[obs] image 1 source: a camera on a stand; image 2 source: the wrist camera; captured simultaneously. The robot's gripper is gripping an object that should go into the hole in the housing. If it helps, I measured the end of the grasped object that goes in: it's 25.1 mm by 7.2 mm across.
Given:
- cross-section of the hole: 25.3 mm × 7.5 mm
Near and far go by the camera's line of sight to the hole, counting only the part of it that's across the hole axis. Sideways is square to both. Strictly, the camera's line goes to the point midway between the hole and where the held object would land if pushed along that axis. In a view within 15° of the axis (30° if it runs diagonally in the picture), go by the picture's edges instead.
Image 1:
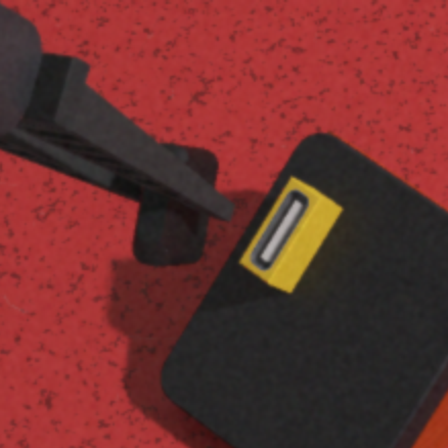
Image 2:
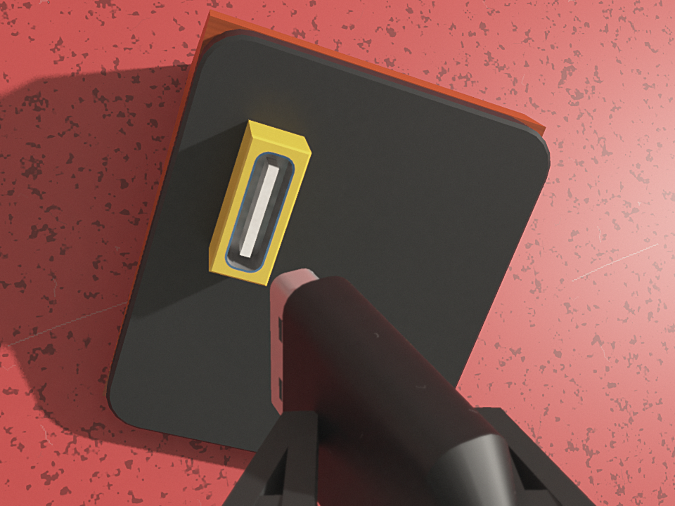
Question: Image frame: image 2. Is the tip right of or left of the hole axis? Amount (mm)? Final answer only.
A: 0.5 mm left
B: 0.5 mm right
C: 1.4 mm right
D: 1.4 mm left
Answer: C
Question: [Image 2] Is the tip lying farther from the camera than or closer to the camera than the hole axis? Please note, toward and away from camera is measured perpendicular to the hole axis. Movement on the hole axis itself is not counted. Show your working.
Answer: Image 2: tip at [291, 340], hole at [259, 213]
Image 1: tip at [198, 206], hole at [279, 230]
Let g be the gap along the axis, d the offset away from image 2's camera, and s the offset to the right in image 2
s ≈ 1.4 mm
In image 2 it looks 19.8 mm out along the axis: 0.32 g + 0.95 d - 0.01 s = 19.8
In image 1 it looks 22.9 mm out along the axis: 0.52 g - 0.28 d - 0.81 s = 22.9
Solving: g = 48.6 mm, d = 4.5 mm
Answer: farther
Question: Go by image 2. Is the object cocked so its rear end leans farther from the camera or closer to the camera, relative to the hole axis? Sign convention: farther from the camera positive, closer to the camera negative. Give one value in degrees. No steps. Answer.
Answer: +12
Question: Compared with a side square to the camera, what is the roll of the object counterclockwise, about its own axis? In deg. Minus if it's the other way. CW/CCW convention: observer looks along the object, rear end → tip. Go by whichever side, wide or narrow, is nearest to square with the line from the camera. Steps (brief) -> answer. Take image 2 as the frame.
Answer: Across its tip, its midline runs from [270, 346] to [313, 334]
Square to the camera, that would run from [273, 355] to [310, 325]
So it's rolled about 30° clockwise
Answer: -30
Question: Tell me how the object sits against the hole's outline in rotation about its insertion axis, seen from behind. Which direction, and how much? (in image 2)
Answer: Counterclockwise, 20 degrees
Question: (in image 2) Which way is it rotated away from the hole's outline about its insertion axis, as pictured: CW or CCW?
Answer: CCW
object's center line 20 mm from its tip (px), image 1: [181, 205]
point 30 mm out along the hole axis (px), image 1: [229, 206]
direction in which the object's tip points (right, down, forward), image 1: [0.04, -0.18, 0.98]
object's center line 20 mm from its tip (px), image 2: [355, 420]
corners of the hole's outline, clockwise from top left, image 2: [260, 150], [295, 161], [258, 273], [224, 264]
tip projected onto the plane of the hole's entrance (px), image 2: [269, 231]
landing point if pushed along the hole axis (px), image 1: [281, 244]
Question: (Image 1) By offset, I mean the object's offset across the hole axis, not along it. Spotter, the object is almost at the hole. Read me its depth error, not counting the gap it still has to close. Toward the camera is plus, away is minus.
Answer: +2.7 mm
